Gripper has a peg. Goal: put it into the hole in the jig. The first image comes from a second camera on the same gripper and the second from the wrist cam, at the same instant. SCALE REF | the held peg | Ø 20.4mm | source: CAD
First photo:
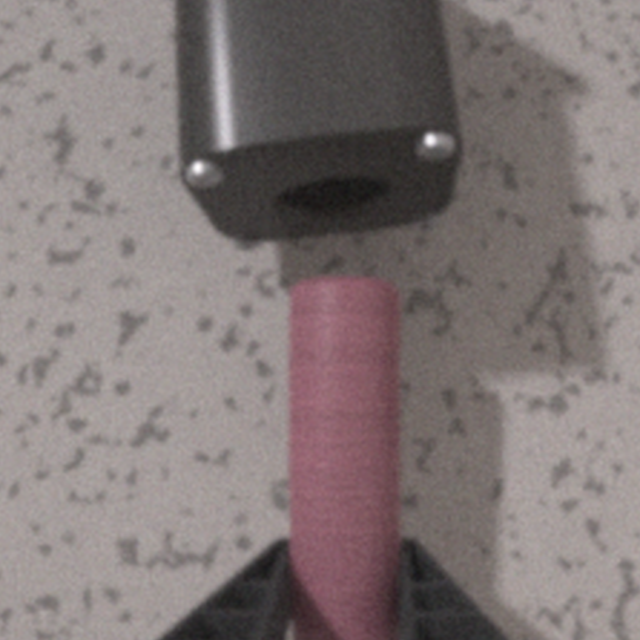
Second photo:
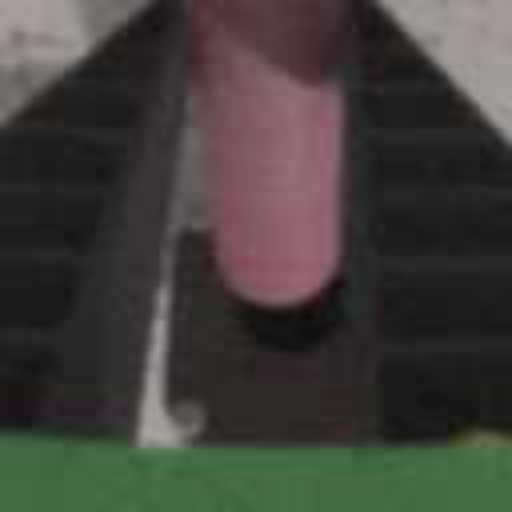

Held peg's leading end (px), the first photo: (344, 285)
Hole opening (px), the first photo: (335, 199)
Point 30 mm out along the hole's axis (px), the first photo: (351, 354)
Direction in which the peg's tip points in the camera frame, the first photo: [0.00, -1.00, -0.06]
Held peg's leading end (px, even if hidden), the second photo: (277, 256)
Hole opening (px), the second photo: (290, 298)
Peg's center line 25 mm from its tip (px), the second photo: (272, 171)
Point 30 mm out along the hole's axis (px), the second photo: (266, 217)
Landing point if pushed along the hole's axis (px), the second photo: (290, 299)
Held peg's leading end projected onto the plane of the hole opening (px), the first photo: (335, 199)

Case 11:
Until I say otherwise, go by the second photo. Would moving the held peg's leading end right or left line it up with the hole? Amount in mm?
0 mm

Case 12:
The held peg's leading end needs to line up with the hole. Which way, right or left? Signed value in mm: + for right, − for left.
0

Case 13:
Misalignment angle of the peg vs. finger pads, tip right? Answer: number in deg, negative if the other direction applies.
0
